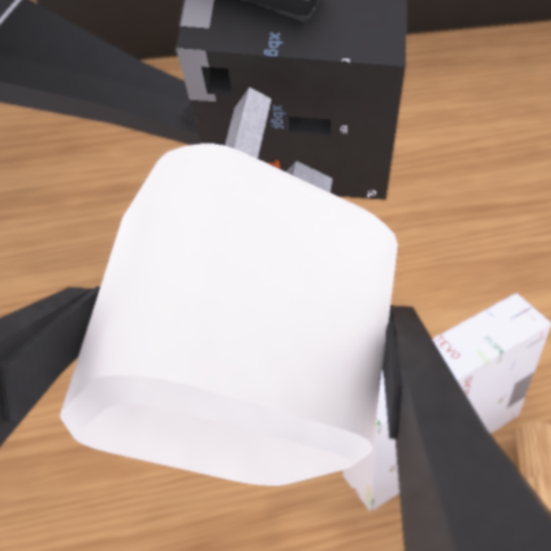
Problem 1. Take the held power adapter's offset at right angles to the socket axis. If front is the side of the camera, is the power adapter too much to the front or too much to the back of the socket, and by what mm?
Too much to the front, 6 mm.
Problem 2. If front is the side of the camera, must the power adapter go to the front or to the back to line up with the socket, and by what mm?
To the back, 6 mm.
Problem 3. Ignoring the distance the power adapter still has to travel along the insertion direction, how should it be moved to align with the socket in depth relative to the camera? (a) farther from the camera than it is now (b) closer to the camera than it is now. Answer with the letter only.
a
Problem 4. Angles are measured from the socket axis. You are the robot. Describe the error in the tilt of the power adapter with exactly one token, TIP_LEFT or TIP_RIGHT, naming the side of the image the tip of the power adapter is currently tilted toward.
TIP_RIGHT
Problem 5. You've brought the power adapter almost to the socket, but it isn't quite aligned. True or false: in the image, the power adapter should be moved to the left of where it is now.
True
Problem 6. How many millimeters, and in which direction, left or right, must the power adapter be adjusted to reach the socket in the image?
1 mm, left
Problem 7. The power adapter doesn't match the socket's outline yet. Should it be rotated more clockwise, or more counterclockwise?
It should be rotated more counterclockwise.
